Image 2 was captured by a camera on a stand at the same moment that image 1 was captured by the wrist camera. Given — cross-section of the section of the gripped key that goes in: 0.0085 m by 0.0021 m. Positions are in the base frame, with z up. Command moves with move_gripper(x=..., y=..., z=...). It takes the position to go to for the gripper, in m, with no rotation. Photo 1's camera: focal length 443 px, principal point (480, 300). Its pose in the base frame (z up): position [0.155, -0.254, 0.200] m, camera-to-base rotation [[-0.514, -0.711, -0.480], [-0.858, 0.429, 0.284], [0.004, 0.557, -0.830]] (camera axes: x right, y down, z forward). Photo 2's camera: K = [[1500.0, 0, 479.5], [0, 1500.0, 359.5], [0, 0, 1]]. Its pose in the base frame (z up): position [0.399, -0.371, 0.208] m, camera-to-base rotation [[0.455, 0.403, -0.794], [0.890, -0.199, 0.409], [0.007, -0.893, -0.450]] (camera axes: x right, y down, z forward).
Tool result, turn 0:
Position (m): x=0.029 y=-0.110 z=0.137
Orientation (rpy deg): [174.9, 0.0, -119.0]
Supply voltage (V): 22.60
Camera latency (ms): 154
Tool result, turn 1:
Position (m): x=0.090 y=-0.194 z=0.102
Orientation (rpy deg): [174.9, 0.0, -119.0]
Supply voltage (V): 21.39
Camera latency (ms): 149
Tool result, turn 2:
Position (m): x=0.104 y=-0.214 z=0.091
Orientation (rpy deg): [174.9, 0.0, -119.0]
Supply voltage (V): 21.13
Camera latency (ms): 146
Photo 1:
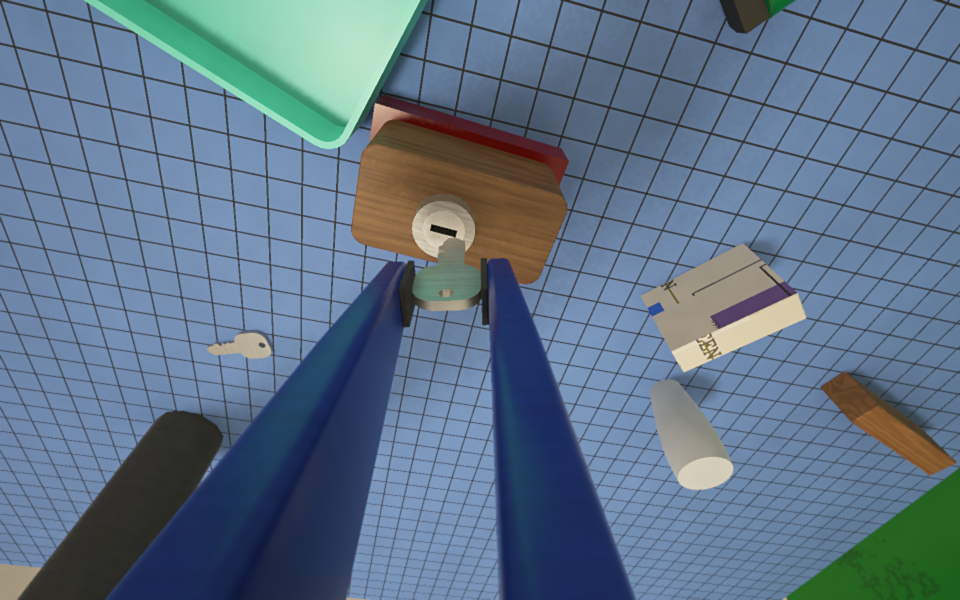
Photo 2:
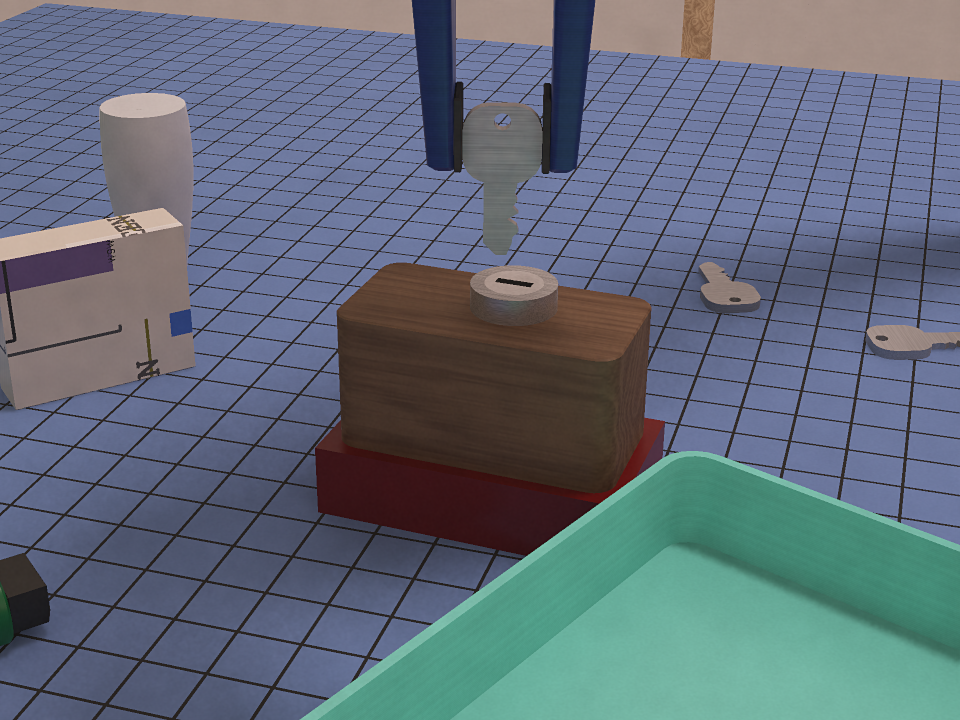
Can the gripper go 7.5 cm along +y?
move_gripper(x=0.104, y=-0.139, z=0.091)
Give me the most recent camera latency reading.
146 ms
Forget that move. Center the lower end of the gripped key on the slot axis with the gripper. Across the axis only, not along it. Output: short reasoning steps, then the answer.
Now at x=0.104 y=-0.214 z=0.091
Move by x=0.002 y=0.003 z=0.000
x: 0.104 + 0.002 = 0.106
y: -0.214 + 0.003 = -0.211
z: 0.091 + 0.000 = 0.091
=> move_gripper(x=0.106, y=-0.211, z=0.091)
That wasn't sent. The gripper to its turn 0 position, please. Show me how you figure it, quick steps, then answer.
Now at x=0.104 y=-0.214 z=0.091
Move by x=-0.075 y=0.104 z=0.046
x: 0.104 - 0.075 = 0.029
y: -0.214 + 0.104 = -0.110
z: 0.091 + 0.046 = 0.137
=> move_gripper(x=0.029, y=-0.110, z=0.137)
